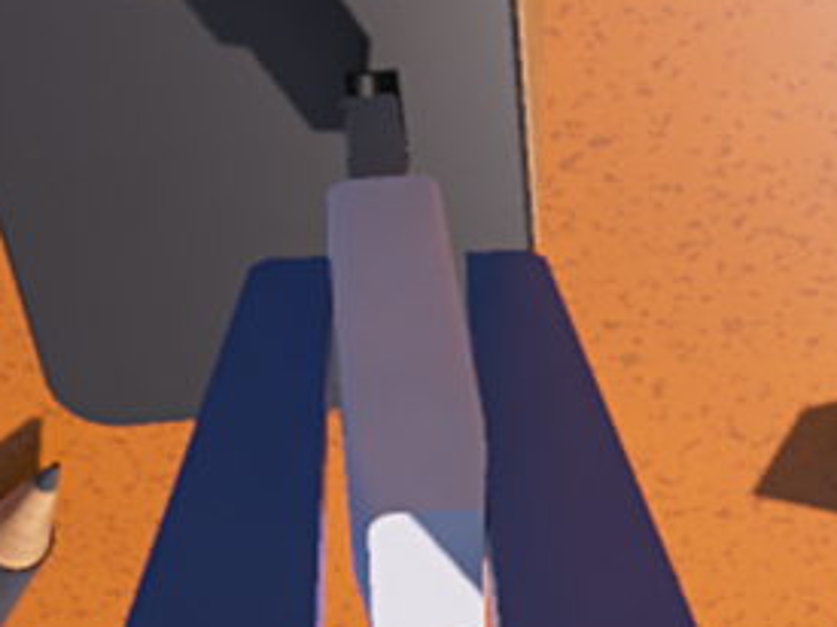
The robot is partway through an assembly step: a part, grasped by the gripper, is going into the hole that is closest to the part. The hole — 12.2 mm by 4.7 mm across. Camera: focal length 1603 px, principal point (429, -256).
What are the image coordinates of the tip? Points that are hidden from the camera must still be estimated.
(371, 154)
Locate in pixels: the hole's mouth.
(377, 123)
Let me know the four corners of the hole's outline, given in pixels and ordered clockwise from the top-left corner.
(343, 72), (398, 68), (411, 172), (358, 176)
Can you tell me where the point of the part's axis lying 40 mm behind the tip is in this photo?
(423, 548)
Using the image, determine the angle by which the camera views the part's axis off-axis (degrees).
36 deg
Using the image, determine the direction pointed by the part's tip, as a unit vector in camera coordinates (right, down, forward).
[-0.11, -0.36, 0.92]
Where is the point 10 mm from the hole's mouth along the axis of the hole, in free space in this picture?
(378, 210)
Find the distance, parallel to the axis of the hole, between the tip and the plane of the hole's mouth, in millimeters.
4.7 mm
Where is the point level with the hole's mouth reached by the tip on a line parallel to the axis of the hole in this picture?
(371, 115)
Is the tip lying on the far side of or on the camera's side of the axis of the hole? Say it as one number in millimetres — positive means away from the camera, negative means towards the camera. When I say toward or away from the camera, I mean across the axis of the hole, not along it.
-0.9
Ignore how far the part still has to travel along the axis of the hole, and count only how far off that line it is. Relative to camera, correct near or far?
Far
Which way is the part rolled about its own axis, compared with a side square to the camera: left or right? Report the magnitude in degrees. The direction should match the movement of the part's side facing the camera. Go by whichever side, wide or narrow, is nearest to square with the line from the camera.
Right, 4 deg
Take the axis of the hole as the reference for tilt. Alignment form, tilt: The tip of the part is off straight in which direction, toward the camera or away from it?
The tip is off straight by 9° away from the camera.
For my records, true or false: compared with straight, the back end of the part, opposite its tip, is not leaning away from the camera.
True
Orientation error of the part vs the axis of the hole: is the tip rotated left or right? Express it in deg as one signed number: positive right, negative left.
-5
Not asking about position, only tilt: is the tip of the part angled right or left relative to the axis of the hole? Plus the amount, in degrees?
Left, 5 deg
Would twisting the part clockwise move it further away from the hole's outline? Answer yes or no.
Yes
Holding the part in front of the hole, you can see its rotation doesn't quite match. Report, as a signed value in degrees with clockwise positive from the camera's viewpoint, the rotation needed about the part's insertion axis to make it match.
-4 degrees
